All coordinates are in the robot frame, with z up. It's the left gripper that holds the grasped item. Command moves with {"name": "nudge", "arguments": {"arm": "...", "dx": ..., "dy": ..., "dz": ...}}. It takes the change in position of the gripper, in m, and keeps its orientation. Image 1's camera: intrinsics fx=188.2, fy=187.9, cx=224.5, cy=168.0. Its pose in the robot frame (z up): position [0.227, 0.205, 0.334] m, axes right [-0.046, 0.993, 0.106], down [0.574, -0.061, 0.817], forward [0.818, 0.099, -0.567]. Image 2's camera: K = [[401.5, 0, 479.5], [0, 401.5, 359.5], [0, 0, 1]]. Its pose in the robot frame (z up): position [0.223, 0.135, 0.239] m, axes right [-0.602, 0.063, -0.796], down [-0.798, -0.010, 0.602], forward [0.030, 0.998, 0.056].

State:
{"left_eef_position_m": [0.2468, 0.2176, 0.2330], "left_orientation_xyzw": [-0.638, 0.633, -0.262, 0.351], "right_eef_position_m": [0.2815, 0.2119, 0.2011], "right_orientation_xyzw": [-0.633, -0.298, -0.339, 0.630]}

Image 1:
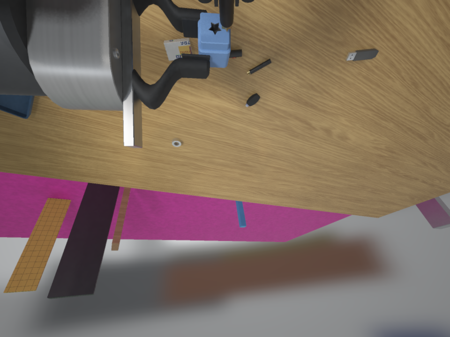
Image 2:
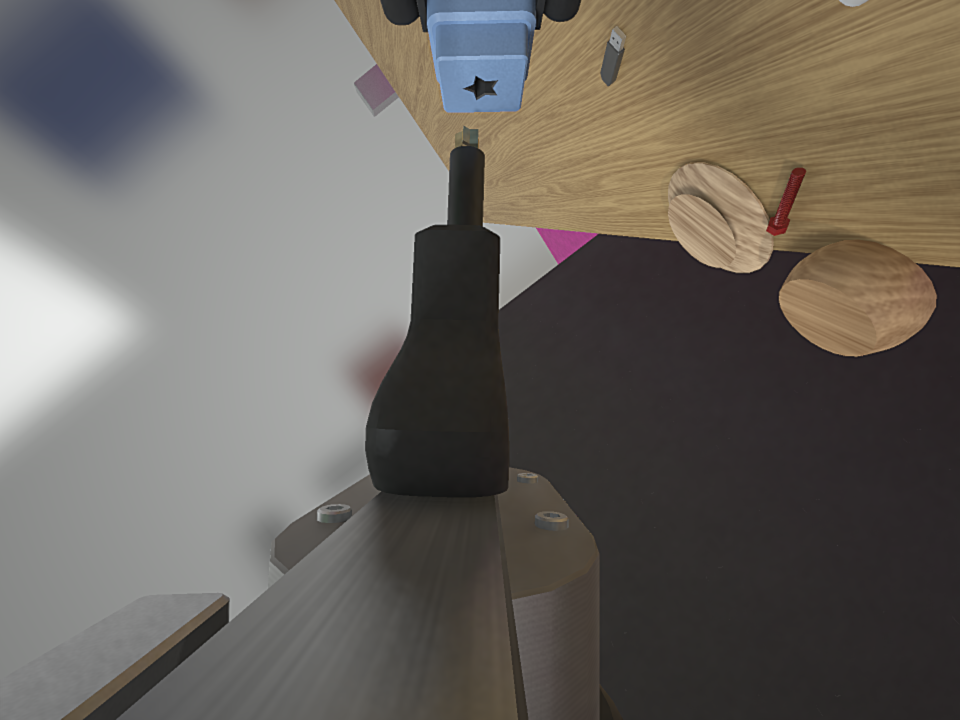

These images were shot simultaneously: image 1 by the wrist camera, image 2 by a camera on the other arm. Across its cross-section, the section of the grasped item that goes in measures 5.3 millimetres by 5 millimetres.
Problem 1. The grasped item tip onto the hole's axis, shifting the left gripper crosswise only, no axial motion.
{"name": "nudge", "arguments": {"arm": "left", "dx": -0.0020, "dy": -0.0057, "dz": -0.0027}}
